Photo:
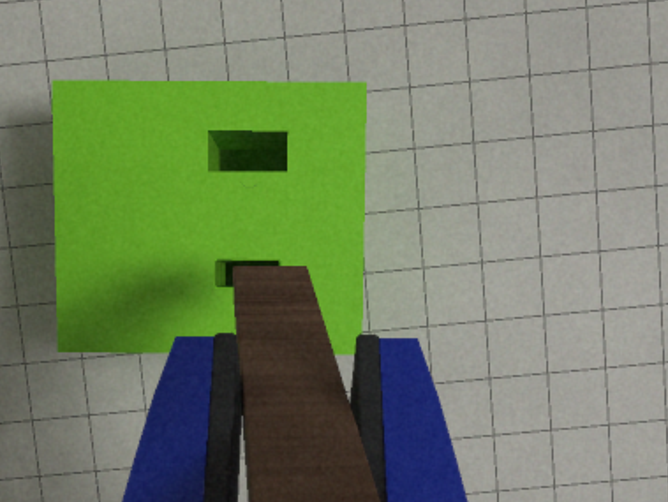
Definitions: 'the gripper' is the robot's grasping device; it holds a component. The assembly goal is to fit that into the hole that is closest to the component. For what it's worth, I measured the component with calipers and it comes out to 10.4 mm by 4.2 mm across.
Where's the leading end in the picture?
[270, 280]
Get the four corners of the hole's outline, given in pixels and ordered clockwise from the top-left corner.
[215, 260], [279, 260], [279, 287], [215, 287]
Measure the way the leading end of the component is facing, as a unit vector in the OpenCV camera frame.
[-0.07, -0.42, 0.90]
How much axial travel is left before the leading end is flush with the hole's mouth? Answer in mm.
Can't tell exactly from nearly end-on: probably 16 to 33 mm. A side view would help.
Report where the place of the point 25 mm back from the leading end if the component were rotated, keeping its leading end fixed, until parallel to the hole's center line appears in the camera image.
[264, 281]
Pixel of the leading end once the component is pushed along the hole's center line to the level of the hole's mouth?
[274, 279]
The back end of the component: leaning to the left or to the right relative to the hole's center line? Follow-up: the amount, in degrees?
5° right
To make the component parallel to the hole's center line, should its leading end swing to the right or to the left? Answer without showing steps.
Right
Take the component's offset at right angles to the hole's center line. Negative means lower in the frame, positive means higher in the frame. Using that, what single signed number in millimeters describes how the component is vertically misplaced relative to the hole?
-1 mm
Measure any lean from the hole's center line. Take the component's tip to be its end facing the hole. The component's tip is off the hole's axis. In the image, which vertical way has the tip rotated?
Up
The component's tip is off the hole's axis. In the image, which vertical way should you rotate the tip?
Down
